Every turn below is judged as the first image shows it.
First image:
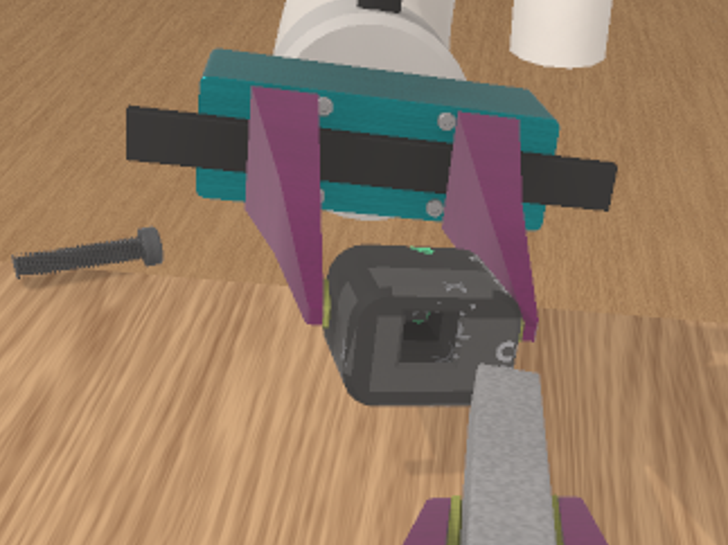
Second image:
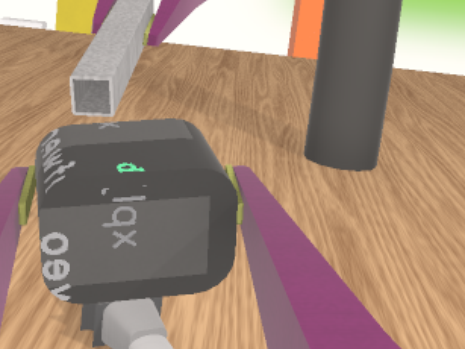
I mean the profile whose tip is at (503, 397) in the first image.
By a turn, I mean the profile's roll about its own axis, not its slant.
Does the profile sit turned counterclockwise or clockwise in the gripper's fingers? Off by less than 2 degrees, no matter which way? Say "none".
Clockwise

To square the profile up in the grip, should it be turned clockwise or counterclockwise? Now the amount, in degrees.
Counterclockwise, 10 degrees

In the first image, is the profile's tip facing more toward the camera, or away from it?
Away
